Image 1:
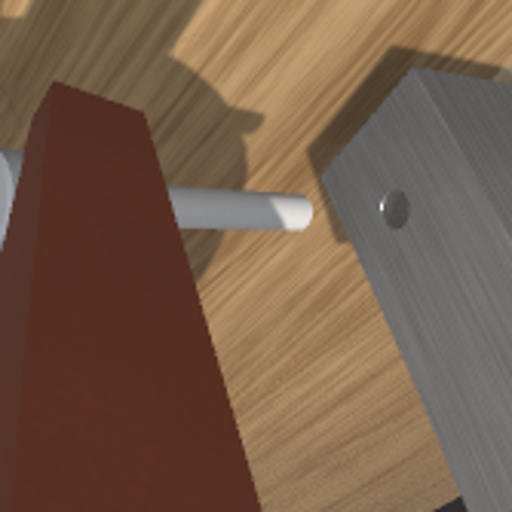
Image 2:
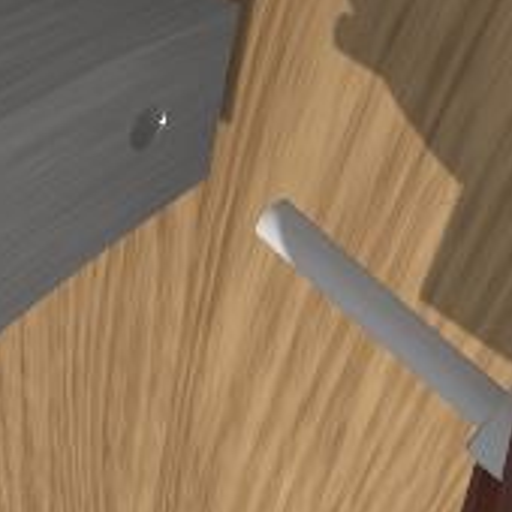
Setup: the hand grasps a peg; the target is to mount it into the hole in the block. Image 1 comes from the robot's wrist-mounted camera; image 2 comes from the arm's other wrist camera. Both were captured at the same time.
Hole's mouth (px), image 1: [394, 209]
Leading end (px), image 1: [298, 212]
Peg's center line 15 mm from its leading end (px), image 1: [226, 209]
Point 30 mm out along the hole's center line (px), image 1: [244, 205]
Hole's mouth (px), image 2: [148, 127]
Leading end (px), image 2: [272, 216]
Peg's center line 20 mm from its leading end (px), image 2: [394, 324]
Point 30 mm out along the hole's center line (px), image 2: [337, 229]
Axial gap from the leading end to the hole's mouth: 22 mm
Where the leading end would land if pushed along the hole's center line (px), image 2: [136, 142]
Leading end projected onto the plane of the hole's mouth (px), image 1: [404, 214]
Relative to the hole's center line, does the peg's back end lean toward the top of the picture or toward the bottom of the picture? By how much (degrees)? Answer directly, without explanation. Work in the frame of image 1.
0.5° up
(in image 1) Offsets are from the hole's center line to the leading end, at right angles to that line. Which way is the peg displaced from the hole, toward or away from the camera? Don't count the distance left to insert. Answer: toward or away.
toward
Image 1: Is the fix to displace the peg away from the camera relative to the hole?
Yes
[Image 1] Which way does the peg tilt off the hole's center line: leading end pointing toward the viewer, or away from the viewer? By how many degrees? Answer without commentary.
12.0° away
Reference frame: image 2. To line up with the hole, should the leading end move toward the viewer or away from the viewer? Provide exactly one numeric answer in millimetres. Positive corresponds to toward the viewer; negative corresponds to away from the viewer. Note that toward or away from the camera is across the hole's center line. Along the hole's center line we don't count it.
-1
